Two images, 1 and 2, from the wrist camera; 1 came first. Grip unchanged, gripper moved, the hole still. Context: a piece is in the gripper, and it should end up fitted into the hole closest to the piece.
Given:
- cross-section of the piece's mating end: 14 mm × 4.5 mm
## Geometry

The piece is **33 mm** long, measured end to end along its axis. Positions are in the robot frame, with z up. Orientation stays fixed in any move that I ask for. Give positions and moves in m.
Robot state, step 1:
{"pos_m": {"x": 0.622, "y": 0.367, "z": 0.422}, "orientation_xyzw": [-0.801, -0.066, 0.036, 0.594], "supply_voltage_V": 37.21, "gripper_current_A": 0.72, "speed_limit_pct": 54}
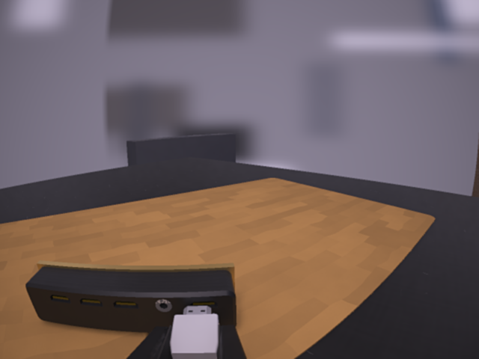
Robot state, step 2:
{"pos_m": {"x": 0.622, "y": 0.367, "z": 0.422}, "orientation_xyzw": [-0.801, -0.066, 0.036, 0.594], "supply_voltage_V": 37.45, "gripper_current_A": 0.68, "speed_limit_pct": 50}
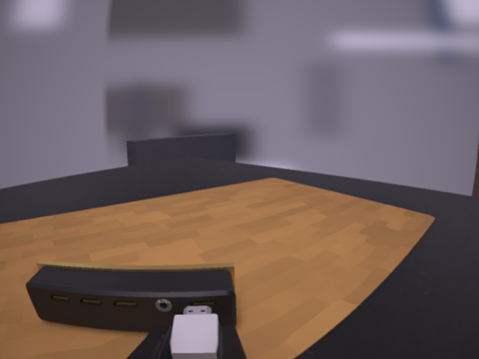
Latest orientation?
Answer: [-0.801, -0.066, 0.036, 0.594]
